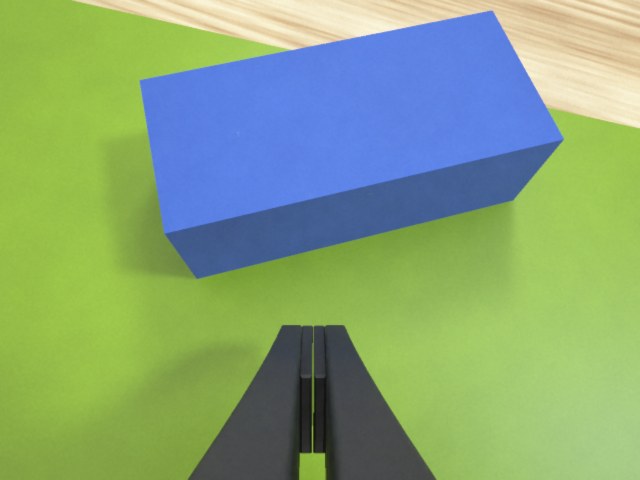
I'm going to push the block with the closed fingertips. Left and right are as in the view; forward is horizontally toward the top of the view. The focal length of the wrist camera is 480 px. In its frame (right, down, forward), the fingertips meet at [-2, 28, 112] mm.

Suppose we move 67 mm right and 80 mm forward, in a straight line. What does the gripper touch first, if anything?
The block
